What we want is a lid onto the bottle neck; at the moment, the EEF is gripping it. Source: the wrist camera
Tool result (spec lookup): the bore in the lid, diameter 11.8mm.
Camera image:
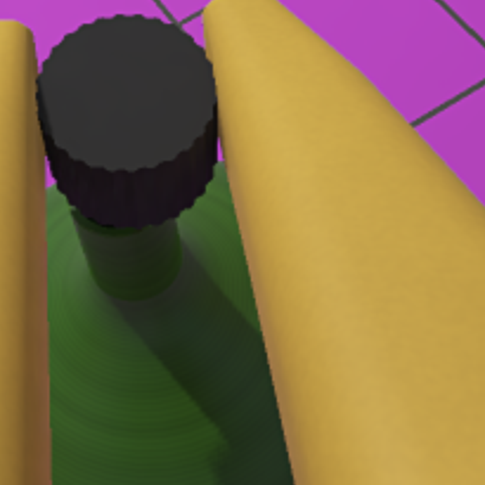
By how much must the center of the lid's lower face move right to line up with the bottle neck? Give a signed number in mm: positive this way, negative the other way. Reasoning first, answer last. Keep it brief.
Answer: Lower end at (132, 150), bottle neck at (117, 190)
Gap along the axis ≈ 8.7 mm
Pushed straight on, it lands at (143, 194)
Its miss has a component of 24.2 px right
Scale that way ≈ 9.45 px/mm
Offset = 24.2 / 9.45 = 2.6 mm
Answer: -2.6

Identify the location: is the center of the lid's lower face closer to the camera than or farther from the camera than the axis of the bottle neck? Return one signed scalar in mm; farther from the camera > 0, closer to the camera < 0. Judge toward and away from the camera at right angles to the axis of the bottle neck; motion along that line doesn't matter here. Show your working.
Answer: Lower end at (132, 150), bottle neck at (117, 190)
Gap along the axis ≈ 8.7 mm
Pushed straight on, it lands at (143, 194)
Its miss has a component of 10.6 px closer to the camera
Scale that way ≈ 8.27 px/mm
Offset = 10.6 / 8.27 = 1.3 mm
Answer: -1.3

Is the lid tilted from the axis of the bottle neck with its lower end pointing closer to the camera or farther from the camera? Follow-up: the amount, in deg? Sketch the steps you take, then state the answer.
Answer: If it were straight, the lid would be seen about 32° from end-on
It's seen about 28° from end-on
Its rear end leans 32 - 28 = 4° closer to the camera, so its lower end points farther from the camera
Answer: 4° farther

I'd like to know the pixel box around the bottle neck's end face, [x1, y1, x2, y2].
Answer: [66, 145, 168, 236]

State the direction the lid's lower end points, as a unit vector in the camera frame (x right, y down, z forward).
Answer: [0.11, 0.59, 0.80]

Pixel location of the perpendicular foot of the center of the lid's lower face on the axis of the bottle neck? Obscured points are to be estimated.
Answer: (105, 146)

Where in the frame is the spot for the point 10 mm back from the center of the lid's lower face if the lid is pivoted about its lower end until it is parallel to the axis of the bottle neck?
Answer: (119, 95)
